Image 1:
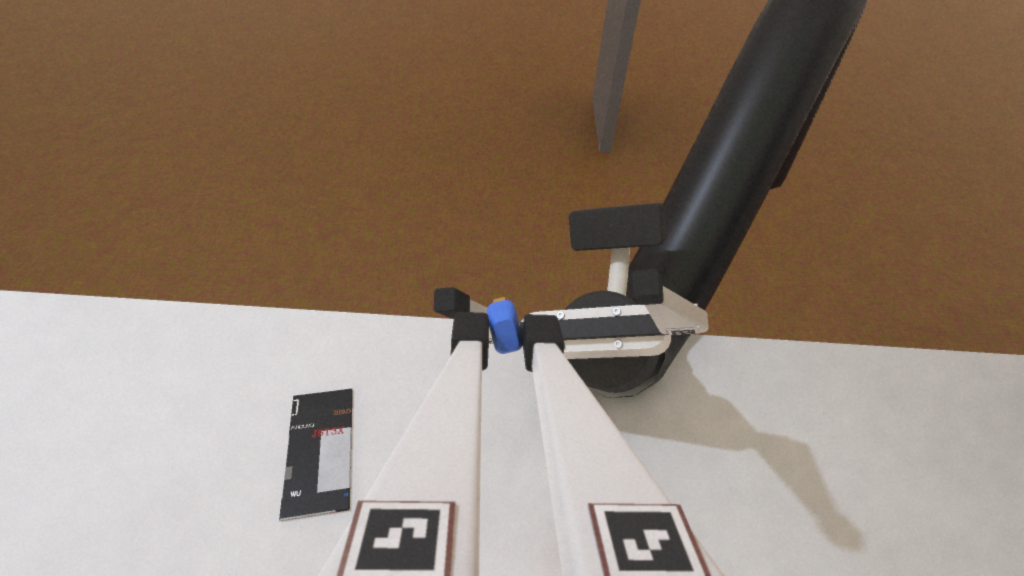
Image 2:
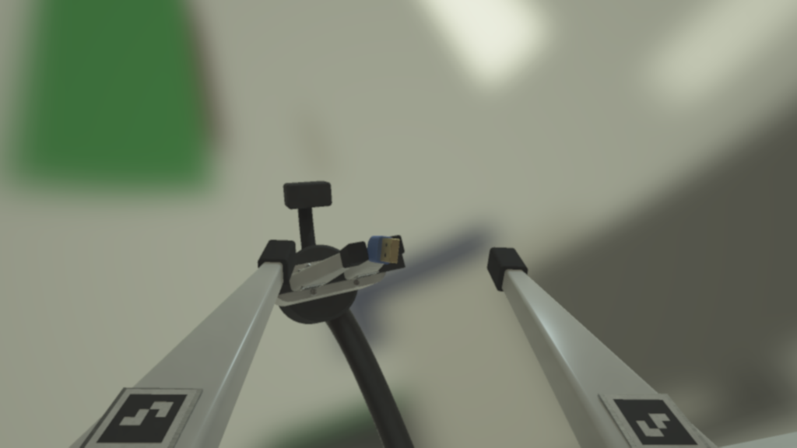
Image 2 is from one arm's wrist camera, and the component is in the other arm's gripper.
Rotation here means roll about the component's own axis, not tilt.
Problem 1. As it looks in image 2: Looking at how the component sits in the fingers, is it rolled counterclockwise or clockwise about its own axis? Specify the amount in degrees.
Clockwise, 16°

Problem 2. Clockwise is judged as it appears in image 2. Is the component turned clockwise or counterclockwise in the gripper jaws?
Clockwise

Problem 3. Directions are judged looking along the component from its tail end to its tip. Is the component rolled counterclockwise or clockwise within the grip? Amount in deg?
Counterclockwise, 16°

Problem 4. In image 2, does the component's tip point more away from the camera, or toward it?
Toward
